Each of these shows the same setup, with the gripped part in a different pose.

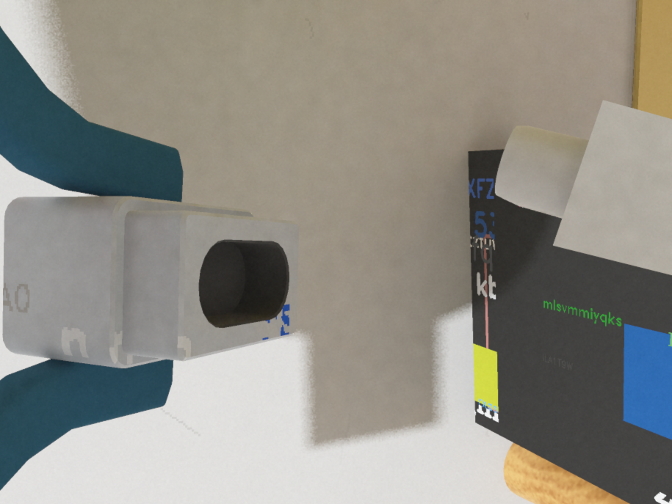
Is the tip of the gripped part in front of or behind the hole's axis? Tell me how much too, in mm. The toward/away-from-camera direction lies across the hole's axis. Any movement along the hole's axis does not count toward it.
Behind, 0.8 mm

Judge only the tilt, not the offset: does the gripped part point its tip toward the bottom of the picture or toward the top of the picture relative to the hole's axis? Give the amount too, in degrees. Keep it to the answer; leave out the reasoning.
Up, 16°

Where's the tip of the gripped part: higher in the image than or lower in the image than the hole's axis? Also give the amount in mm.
Higher, 12.8 mm

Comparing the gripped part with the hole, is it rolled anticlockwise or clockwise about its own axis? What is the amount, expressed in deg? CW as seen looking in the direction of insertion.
0°

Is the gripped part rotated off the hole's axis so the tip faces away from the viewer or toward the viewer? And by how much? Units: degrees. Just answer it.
Toward, 1°

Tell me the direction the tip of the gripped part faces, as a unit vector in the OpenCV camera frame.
[-0.87, -0.31, 0.38]

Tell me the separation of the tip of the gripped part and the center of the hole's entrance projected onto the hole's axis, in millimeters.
29.8 mm

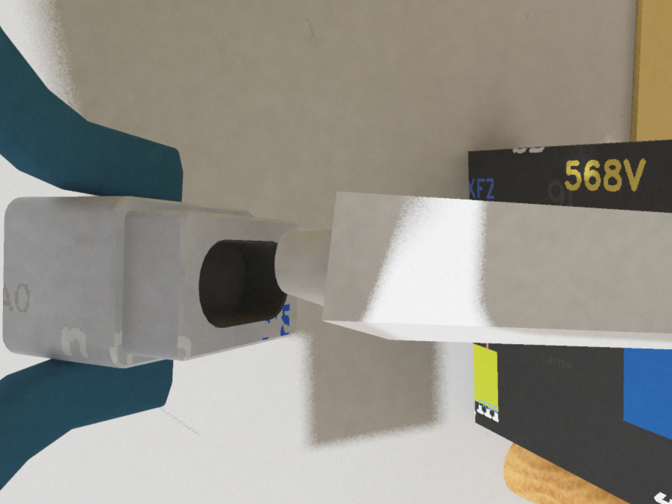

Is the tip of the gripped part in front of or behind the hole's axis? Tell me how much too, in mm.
In front, 1.6 mm

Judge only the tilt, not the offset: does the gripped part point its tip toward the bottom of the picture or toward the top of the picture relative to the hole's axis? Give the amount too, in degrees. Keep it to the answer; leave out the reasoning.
0°

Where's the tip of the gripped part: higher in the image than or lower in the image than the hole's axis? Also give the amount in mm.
Higher, 1.6 mm

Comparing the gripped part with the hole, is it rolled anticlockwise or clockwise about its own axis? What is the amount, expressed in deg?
Clockwise, 12°

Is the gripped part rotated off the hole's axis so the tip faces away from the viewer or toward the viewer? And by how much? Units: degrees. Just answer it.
0°

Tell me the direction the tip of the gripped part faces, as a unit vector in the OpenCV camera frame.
[-0.90, -0.04, 0.43]

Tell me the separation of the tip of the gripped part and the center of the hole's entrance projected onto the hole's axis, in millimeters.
8.6 mm

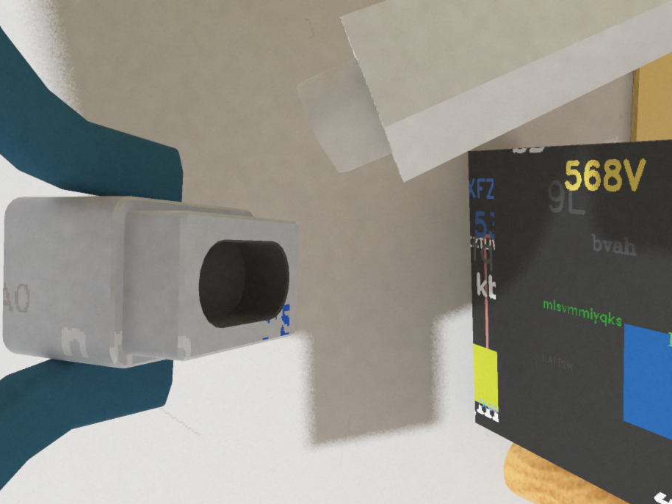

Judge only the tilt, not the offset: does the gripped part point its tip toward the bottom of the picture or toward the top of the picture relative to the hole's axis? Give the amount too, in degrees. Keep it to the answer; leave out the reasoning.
Down, 22°

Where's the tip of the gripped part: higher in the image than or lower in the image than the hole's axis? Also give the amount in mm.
Higher, 17.0 mm

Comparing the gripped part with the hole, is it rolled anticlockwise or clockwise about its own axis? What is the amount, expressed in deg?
Clockwise, 7°

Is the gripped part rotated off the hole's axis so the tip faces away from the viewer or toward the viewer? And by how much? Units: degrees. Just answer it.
Toward, 18°

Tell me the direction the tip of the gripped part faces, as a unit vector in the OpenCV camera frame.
[-0.92, 0.36, 0.15]

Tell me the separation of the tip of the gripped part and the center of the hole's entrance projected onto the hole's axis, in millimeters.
8.9 mm

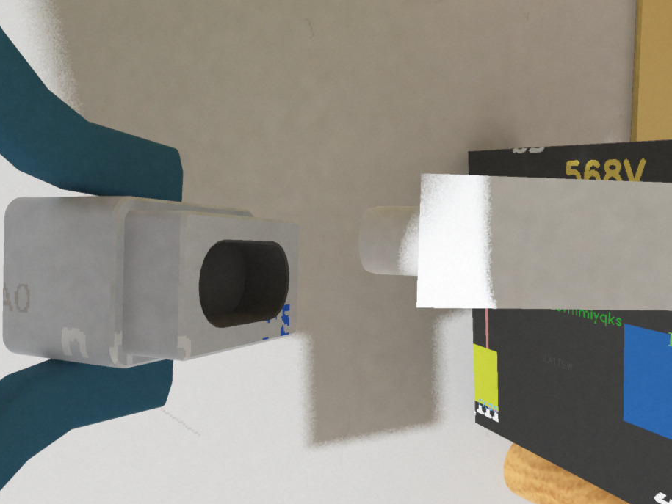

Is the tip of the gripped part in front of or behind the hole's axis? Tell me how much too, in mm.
Behind, 1.2 mm

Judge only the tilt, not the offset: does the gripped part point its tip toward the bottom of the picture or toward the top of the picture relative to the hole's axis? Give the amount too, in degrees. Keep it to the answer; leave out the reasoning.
0°

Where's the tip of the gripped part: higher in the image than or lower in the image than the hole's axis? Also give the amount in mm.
Higher, 5.3 mm

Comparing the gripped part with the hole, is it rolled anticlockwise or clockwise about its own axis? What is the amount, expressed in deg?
0°

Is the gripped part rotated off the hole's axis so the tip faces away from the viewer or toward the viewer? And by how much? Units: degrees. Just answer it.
0°

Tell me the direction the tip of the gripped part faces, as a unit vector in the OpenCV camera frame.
[-0.90, -0.04, 0.43]

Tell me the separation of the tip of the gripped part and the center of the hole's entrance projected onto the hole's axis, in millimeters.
16.4 mm

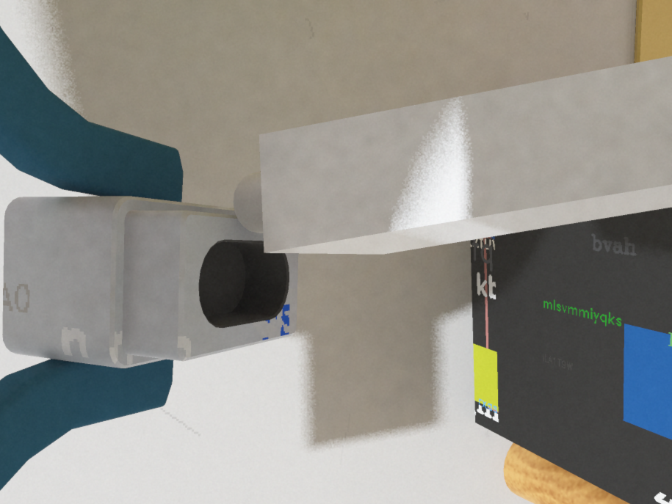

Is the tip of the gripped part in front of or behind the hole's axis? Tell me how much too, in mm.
Behind, 3.5 mm

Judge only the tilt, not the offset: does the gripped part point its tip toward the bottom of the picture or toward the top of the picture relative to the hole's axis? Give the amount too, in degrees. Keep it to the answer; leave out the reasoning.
Down, 6°

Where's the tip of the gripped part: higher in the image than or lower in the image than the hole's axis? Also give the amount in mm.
Higher, 9.1 mm

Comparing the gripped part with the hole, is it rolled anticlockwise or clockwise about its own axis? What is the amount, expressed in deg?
Clockwise, 1°

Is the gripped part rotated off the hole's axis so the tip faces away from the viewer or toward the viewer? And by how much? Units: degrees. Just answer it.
Away, 19°

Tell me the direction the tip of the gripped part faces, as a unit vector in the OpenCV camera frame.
[-0.72, 0.06, 0.69]

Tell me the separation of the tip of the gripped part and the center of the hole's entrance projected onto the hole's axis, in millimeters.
2.8 mm

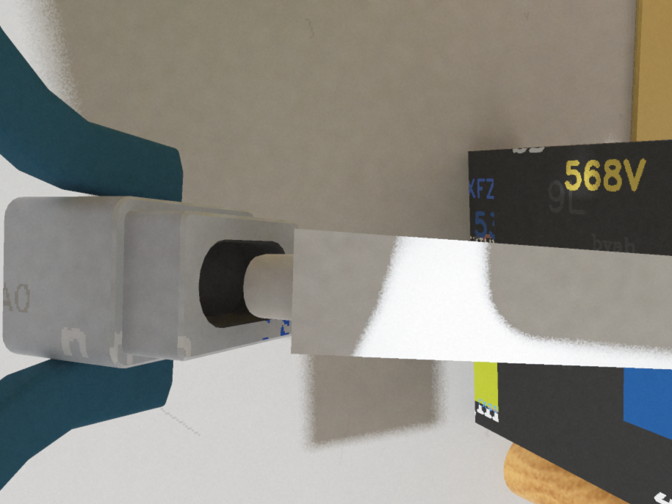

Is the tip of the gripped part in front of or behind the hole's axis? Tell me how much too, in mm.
0.0 mm

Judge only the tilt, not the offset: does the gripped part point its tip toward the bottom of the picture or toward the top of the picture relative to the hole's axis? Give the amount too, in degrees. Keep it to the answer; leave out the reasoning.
0°

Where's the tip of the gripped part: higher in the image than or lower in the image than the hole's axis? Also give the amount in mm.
0.0 mm

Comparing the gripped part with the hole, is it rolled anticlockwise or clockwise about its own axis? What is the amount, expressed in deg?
0°

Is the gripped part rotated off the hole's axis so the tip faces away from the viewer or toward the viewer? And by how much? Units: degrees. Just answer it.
0°

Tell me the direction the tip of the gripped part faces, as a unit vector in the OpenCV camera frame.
[-0.90, -0.04, 0.43]

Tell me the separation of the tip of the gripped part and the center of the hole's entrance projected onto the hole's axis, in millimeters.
4.3 mm

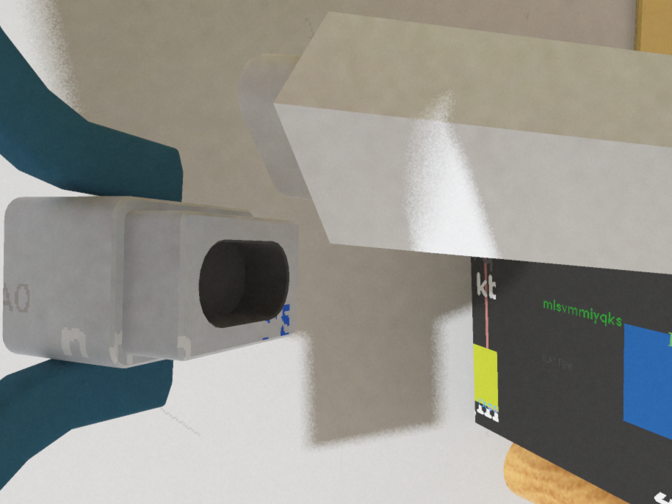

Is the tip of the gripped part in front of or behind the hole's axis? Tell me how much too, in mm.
In front, 6.3 mm

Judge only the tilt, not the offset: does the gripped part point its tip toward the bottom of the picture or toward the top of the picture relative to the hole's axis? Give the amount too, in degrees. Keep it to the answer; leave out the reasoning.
Up, 8°

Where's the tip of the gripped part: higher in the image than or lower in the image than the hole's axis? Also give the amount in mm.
Higher, 16.7 mm

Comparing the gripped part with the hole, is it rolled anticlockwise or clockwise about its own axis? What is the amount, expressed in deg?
Clockwise, 36°

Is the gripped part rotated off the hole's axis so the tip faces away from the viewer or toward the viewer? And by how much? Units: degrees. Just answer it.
Away, 1°

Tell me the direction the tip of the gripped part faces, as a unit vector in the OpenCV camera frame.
[-0.89, -0.18, 0.42]

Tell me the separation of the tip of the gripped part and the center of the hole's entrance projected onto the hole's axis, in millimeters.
6.7 mm

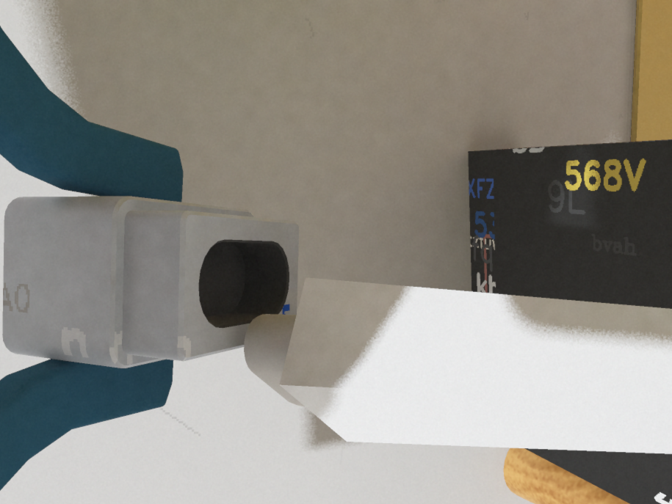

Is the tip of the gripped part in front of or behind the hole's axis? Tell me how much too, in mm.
Behind, 3.7 mm

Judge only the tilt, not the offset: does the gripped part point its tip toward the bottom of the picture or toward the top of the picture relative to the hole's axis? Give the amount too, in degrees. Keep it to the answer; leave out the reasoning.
Down, 3°

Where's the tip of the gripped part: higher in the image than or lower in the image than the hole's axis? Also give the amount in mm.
Lower, 9.1 mm

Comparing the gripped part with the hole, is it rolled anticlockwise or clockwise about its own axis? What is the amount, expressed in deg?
Clockwise, 31°

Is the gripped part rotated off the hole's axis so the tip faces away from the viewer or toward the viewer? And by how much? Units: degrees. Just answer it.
Away, 1°

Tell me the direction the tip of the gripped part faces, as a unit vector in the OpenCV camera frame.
[-0.90, 0.01, 0.43]

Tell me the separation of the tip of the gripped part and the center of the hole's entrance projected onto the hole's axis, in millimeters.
2.7 mm
